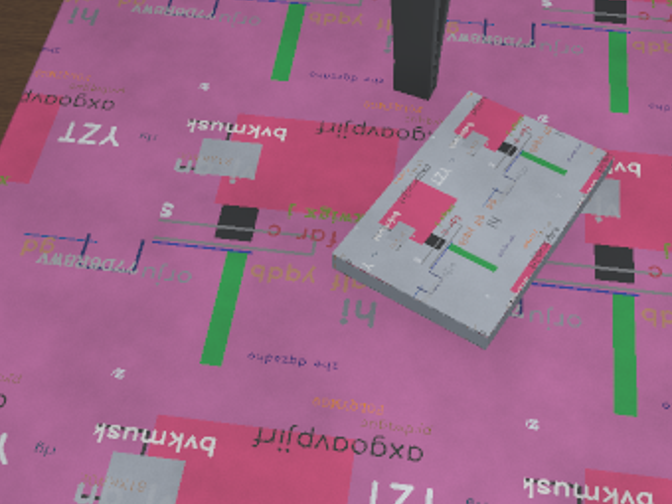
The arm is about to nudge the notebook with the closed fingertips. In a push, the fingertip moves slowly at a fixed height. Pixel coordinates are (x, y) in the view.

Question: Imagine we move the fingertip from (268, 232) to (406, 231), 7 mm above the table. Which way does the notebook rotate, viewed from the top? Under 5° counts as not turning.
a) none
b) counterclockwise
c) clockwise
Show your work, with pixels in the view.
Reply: In the view, it goes mostly right.
The center of mass is at (476, 210).
The push's line passes below the center of mass.
Pushing right, below the center of mass, turns it counterclockwise.
Answer: b
